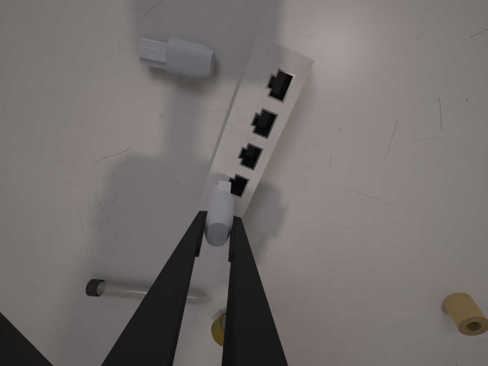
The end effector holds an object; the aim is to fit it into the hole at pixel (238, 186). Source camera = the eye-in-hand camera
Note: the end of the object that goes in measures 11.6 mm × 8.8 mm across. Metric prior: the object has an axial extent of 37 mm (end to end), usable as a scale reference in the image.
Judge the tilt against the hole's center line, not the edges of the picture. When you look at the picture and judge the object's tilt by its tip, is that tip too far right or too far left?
The tip is too far left.

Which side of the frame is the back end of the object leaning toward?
Right

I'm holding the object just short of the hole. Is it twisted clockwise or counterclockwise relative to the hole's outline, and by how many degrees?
Counterclockwise, 9 degrees.

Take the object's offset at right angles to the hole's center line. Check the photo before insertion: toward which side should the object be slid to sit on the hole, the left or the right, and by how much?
The right, 7 mm

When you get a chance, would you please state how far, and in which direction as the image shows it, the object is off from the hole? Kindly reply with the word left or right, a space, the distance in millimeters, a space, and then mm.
left 7 mm

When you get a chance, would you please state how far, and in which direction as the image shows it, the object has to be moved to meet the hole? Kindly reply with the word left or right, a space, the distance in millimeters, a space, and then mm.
right 7 mm
